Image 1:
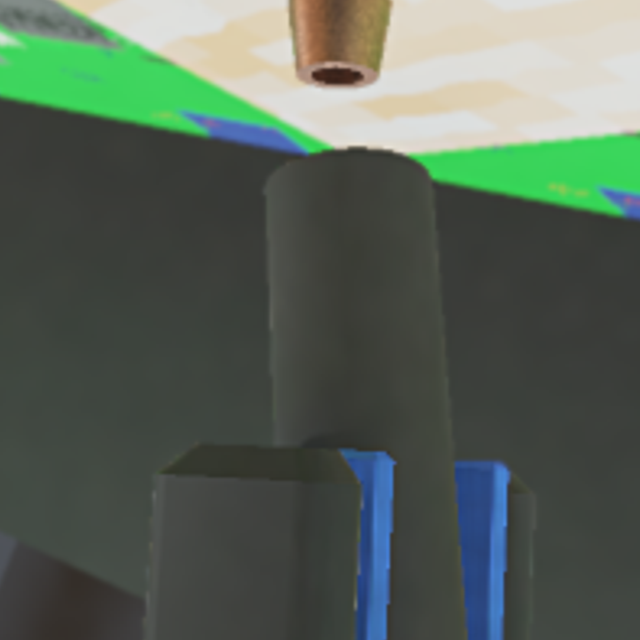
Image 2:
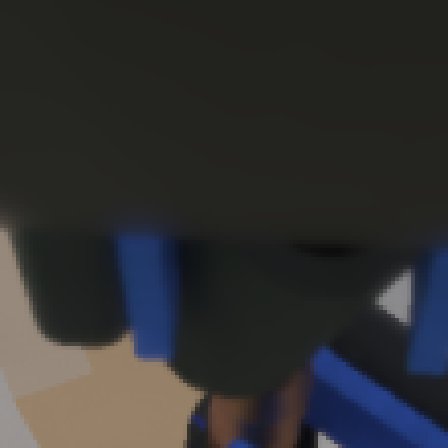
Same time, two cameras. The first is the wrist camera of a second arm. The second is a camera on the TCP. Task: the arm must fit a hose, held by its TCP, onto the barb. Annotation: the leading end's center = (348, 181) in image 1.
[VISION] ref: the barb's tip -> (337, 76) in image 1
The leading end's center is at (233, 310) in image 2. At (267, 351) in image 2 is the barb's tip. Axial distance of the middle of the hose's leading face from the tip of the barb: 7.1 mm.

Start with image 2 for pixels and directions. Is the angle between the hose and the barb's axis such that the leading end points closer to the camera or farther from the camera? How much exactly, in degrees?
Farther, 8 degrees
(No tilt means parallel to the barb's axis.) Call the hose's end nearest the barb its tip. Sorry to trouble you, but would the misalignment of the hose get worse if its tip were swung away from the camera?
Yes
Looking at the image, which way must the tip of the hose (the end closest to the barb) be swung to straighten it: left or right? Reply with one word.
right
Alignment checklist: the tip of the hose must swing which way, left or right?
right
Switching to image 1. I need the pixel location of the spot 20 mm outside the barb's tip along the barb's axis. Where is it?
(328, 349)
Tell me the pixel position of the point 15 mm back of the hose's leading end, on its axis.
(359, 377)
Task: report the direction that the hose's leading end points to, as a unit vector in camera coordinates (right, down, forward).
[-0.05, -0.94, 0.35]
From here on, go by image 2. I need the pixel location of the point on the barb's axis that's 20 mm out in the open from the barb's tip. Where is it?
(284, 253)
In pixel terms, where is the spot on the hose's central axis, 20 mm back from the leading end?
(274, 253)
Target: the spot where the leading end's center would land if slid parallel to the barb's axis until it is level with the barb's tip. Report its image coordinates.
(230, 343)
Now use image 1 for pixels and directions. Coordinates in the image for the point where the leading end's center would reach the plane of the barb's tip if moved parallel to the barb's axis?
(351, 88)
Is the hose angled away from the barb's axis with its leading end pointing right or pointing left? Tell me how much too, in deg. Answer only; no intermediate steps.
Left, 5 degrees
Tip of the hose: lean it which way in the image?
Right
